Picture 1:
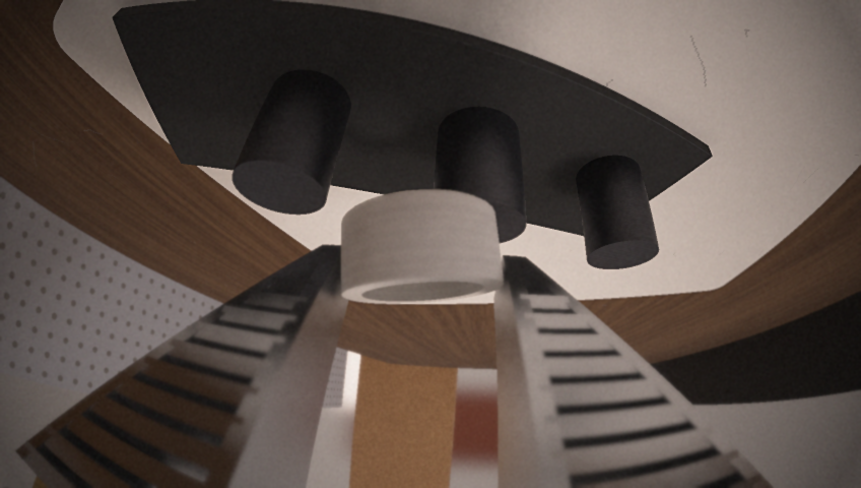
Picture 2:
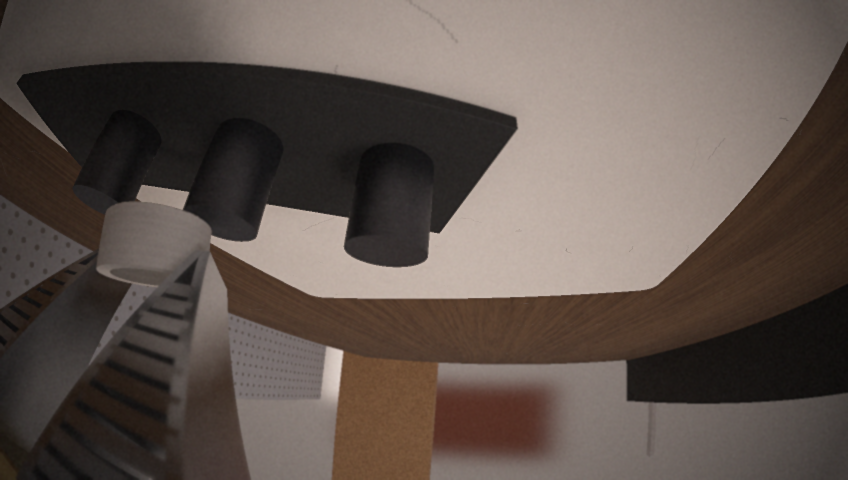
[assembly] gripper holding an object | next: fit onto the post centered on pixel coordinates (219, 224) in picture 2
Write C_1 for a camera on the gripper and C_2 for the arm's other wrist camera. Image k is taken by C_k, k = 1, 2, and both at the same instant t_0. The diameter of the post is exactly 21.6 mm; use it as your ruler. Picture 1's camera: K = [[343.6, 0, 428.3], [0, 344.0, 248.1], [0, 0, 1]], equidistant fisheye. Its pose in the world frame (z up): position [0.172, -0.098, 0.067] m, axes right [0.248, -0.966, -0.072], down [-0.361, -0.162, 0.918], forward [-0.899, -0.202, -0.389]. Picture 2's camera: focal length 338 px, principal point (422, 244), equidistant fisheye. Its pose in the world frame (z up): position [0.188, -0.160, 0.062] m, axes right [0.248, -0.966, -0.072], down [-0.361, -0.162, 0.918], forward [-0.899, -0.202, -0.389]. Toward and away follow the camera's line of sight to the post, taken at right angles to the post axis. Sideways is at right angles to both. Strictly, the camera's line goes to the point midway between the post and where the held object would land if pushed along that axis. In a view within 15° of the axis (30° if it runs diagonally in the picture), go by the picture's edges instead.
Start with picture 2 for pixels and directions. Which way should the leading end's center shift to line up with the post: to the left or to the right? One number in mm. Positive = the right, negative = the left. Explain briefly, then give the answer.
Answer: Leading end at (158, 224), post at (219, 224)
Gap along the axis ≈ 4.9 mm
Pushed straight on, it lands at (164, 206)
Its miss has a component of 57.6 px to the left
Scale that way ≈ 3.64 px/mm
Offset = 57.6 / 3.64 = 15.8 mm
Answer: +15.8
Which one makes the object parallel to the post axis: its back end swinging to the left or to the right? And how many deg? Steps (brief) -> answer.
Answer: Leading end at (158, 224)
10 mm back along its center line: (153, 263)
If it were straight, that would be at (146, 261)
The difference has a component of 7.1 px to the right
At about 3.77 px/mm, that's 7.1 / 3.77 = 1.9 mm
Its back end leans asin(1.9 / 10) = 11° that way, so its leading end points to the left
Answer: Left, 11°
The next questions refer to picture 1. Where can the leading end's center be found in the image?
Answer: (418, 222)
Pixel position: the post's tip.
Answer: (478, 226)
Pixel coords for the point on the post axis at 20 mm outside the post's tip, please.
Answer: (476, 314)
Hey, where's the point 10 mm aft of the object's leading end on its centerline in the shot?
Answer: (421, 273)
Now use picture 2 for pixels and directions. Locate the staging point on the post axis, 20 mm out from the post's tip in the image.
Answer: (199, 299)
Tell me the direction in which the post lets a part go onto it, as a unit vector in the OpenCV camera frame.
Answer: [0.07, -0.92, 0.39]
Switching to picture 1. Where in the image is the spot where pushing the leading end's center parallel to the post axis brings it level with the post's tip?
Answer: (420, 200)
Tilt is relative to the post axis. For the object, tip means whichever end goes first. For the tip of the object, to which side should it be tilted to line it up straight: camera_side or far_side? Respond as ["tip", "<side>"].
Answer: ["tip", "far_side"]
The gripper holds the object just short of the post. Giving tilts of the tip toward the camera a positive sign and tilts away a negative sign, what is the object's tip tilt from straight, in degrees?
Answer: +7°
